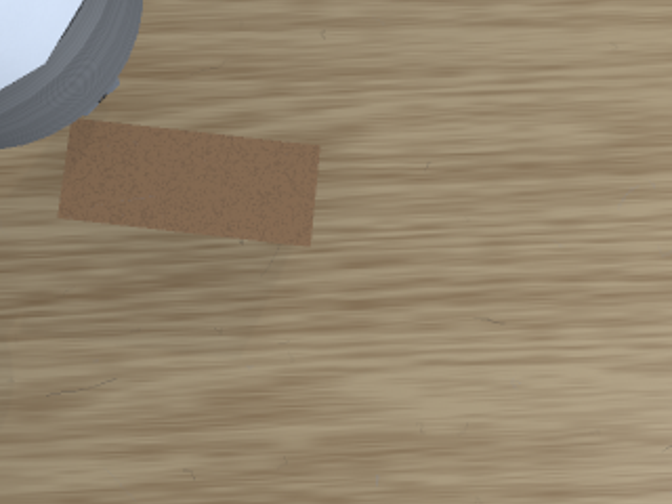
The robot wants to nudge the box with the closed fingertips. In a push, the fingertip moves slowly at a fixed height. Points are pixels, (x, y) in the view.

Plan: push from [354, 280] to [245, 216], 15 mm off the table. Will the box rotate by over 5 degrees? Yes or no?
No
